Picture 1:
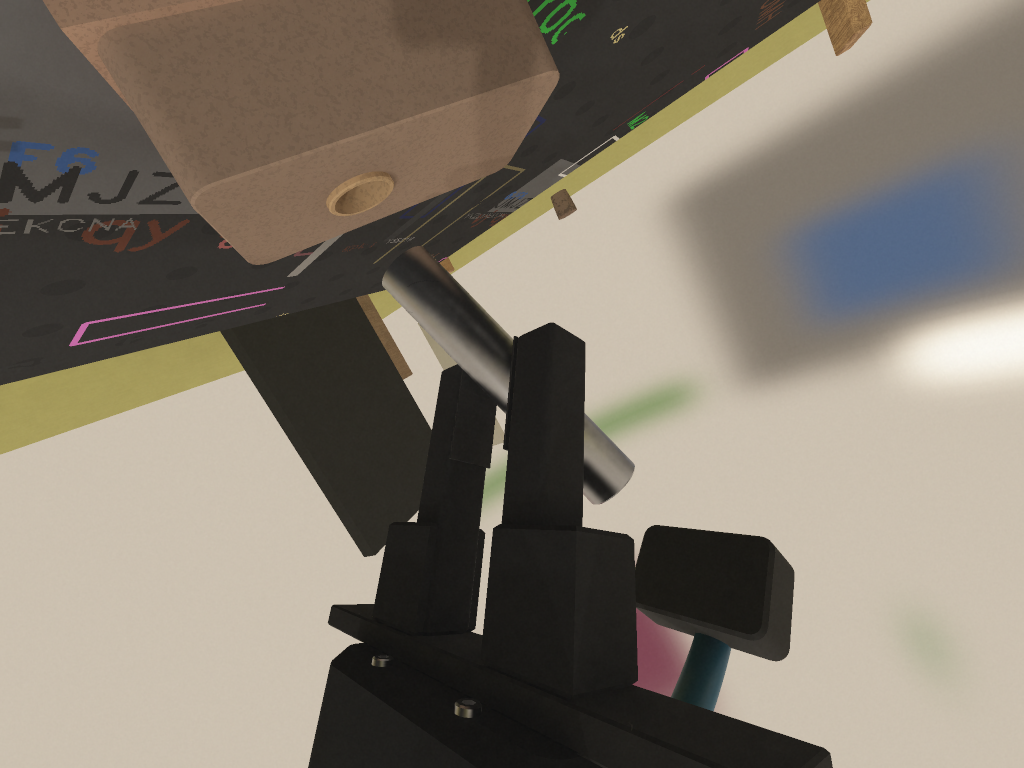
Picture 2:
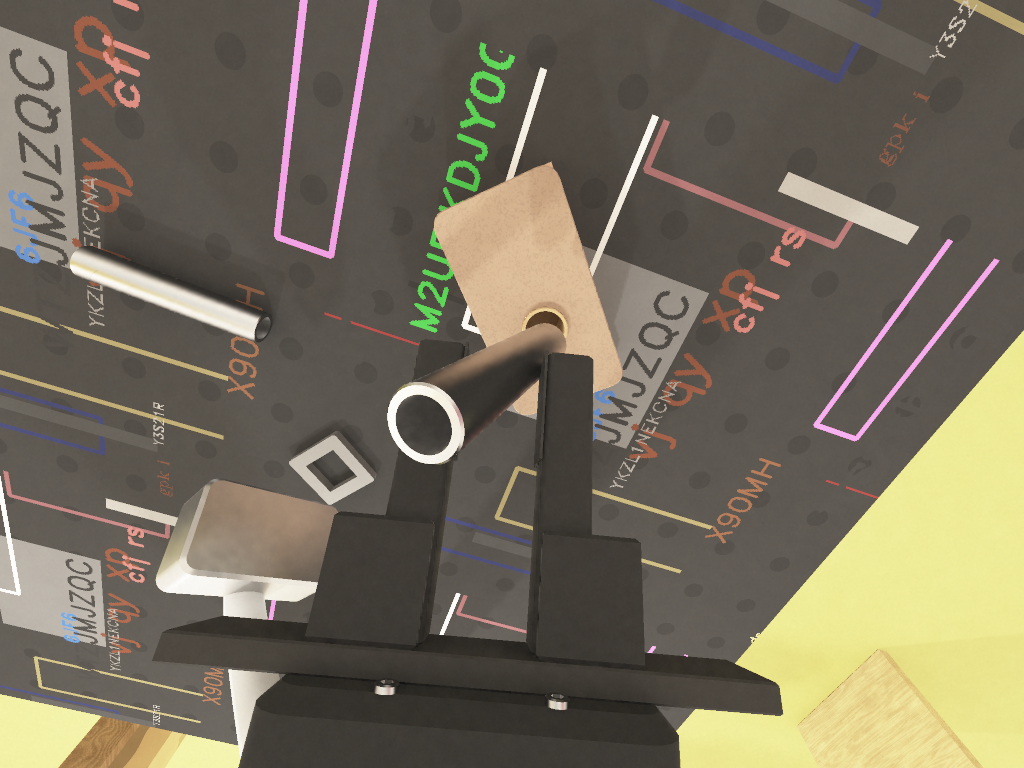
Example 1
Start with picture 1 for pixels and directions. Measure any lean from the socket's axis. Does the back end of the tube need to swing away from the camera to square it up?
Yes
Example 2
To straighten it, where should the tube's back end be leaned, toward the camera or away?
It should be leaned away from the camera.
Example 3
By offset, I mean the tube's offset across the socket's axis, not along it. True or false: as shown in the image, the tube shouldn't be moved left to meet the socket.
False
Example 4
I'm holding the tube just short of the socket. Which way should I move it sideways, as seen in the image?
Left.
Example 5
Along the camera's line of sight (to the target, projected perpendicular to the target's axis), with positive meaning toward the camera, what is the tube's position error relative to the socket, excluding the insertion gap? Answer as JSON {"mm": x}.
{"mm": 0.8}
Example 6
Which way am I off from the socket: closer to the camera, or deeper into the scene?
Closer to the camera.
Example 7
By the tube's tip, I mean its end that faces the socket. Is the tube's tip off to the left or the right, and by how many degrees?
The left, 15°
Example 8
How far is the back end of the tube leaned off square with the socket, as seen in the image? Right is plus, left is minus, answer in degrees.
15°
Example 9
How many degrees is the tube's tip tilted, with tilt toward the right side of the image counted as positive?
-15°
